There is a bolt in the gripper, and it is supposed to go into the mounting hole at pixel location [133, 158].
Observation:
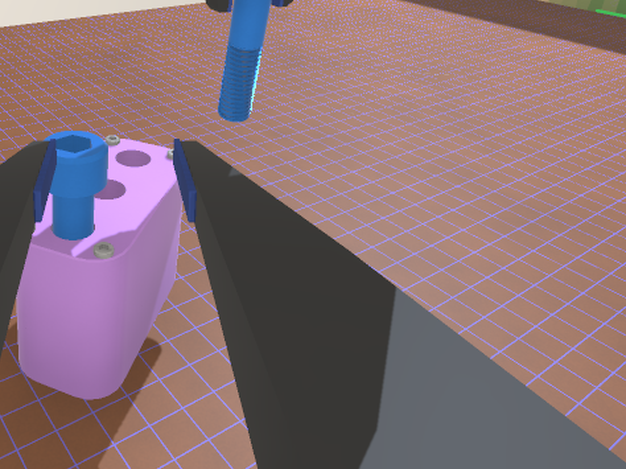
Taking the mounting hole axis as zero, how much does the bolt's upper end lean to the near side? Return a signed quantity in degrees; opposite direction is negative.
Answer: 13

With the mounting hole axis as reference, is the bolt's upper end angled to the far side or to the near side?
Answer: near side

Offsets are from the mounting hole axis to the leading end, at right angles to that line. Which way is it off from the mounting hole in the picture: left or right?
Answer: Right

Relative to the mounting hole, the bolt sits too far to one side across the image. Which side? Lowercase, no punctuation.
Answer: right

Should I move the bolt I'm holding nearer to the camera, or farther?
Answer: I should move it nearer.

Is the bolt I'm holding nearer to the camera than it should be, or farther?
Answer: It's farther than it should be.

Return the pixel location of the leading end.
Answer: (233, 113)

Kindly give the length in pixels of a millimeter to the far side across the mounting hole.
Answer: 1.4
